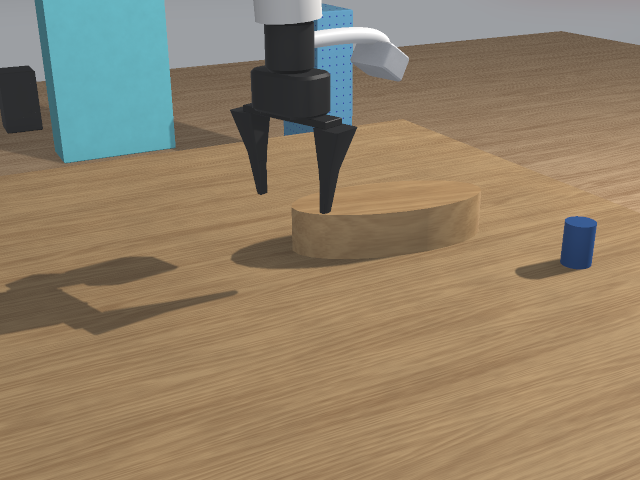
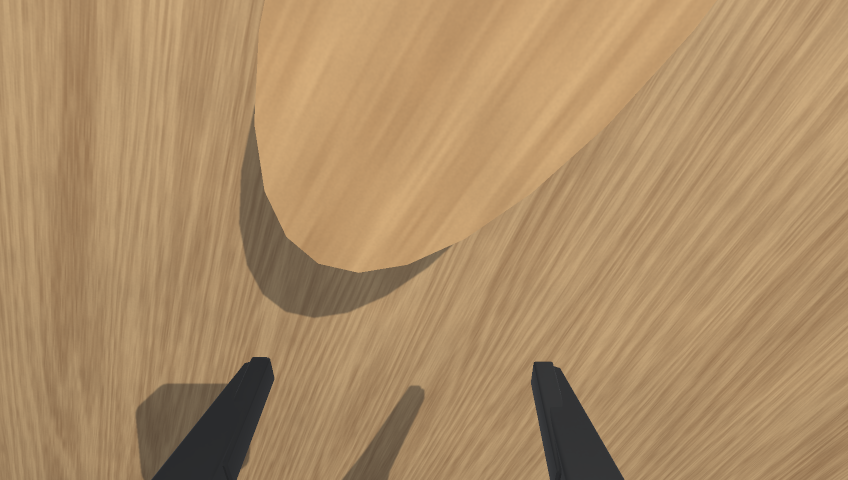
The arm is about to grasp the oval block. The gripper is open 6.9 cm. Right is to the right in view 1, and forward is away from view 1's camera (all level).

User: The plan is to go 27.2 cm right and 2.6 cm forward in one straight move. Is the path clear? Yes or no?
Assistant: Yes
